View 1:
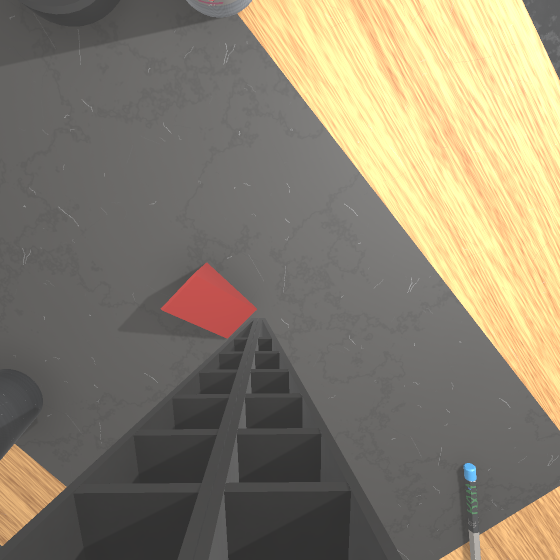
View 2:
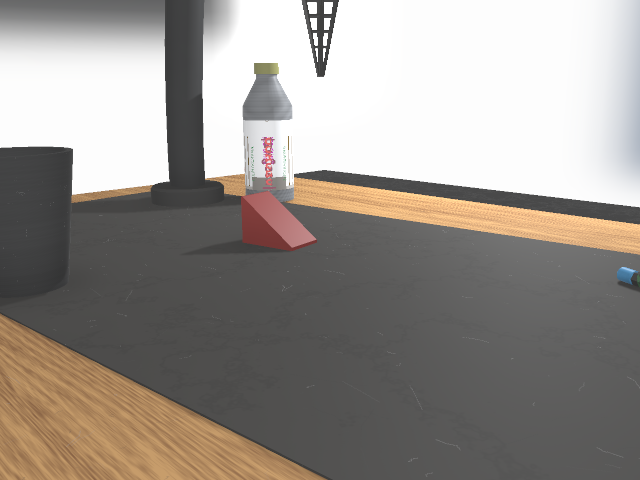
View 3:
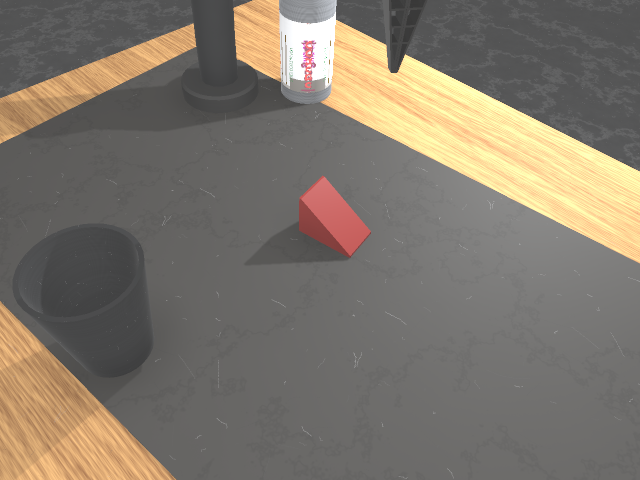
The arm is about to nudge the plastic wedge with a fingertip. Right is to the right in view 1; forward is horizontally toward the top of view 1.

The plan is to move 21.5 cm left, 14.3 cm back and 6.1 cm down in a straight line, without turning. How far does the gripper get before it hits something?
About 23.5 cm
